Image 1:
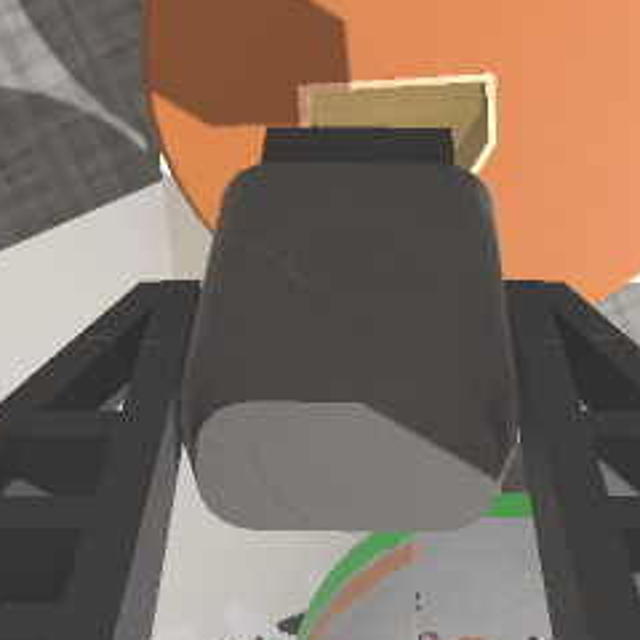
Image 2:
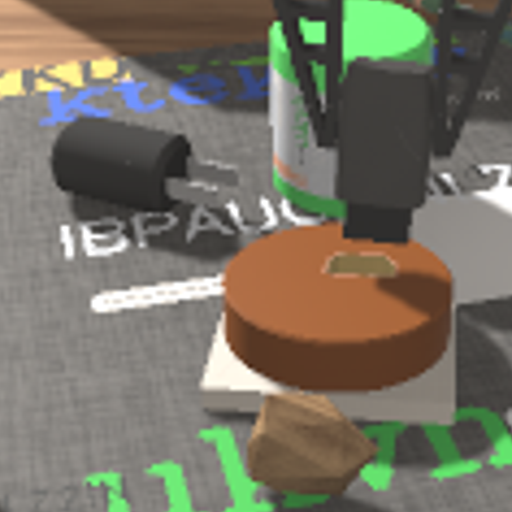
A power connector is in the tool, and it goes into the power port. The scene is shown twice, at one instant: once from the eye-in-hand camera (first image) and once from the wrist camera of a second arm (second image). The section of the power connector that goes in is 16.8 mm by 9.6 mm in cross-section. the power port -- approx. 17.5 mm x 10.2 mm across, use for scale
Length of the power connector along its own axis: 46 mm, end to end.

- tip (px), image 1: [359, 173]
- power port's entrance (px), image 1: [398, 136]
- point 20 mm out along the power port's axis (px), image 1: [404, 210]
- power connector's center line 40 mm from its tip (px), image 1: [349, 419]
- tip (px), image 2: [377, 235]
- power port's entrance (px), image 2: [361, 264]
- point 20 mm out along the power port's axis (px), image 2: [363, 196]
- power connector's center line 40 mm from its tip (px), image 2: [388, 86]
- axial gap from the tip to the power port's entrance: 8.9 mm
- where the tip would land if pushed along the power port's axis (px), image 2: [376, 264]
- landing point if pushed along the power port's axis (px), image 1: [358, 142]
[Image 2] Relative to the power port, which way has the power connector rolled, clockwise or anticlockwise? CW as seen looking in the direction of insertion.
clockwise
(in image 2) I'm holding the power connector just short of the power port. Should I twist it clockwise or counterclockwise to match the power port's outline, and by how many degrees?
Counterclockwise, 3.6 degrees.
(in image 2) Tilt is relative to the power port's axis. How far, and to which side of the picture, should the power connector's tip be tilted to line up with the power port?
1.6° to the right
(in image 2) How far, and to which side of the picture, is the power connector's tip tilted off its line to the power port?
1.6° to the left
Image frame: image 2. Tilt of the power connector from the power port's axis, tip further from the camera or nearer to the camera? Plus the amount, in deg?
nearer, 5.4 degrees
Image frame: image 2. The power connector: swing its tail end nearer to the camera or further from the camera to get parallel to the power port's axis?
nearer
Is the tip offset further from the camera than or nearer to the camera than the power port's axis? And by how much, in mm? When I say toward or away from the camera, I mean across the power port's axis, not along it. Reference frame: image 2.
further, 0.3 mm
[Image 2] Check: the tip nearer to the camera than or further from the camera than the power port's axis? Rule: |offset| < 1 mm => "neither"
neither
